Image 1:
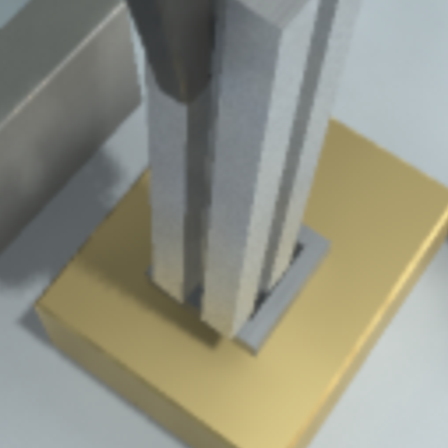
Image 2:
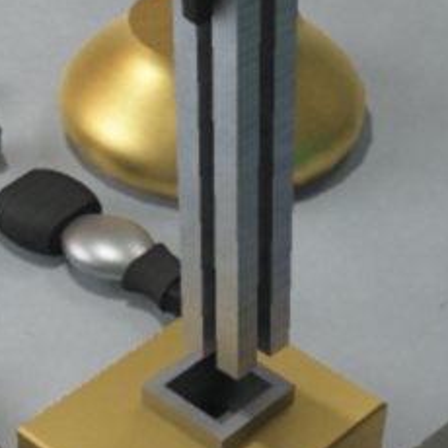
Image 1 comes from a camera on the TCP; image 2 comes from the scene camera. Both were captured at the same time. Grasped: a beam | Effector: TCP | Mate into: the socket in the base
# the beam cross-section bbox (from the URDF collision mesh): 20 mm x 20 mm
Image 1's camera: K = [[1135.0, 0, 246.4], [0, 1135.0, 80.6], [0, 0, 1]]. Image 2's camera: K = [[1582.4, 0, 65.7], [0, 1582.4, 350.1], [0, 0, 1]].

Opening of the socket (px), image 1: (239, 256)
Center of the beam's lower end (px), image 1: (221, 274)
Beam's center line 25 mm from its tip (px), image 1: (226, 232)
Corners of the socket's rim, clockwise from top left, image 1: (228, 195), (305, 246), (250, 321), (172, 267)
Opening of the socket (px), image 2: (218, 385)
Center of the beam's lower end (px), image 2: (236, 345)
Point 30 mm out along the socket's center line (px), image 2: (223, 300)
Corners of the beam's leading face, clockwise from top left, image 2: (183, 346), (234, 312), (289, 344), (237, 380)
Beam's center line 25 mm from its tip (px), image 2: (235, 271)
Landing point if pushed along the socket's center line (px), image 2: (234, 368)
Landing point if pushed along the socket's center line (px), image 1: (222, 288)

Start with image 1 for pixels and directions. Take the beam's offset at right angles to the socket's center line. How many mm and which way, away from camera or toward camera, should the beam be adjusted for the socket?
7.1 mm away from the camera.

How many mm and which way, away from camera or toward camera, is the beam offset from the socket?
7.1 mm toward the camera.

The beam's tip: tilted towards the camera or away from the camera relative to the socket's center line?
Away

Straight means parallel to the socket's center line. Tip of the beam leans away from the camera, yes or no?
Yes

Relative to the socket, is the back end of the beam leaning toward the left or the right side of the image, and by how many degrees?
Toward the right side, 3 degrees

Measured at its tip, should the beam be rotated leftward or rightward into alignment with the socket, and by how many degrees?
Rightward, 3°

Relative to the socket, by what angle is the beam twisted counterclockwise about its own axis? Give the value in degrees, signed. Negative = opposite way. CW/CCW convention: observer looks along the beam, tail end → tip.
-2

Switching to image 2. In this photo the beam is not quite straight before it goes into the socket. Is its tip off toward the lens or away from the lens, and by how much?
Toward the lens, 2°

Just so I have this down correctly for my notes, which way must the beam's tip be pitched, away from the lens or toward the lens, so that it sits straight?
Away
